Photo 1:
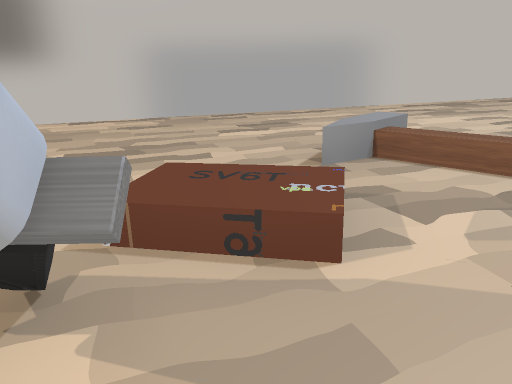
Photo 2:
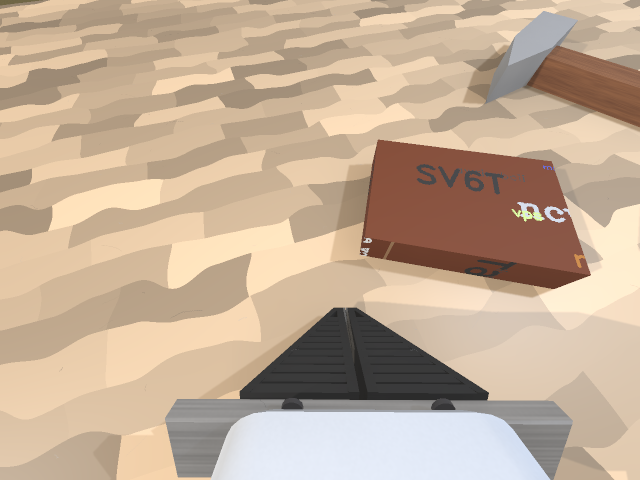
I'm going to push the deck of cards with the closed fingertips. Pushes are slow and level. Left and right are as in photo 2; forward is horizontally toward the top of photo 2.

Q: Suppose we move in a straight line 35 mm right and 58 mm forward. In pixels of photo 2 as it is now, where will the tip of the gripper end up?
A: (400, 212)

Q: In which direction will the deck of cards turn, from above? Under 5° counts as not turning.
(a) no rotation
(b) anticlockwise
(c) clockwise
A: c

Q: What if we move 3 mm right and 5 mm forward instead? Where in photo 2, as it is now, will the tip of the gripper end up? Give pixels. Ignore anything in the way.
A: (350, 305)

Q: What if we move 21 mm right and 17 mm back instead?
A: (395, 359)
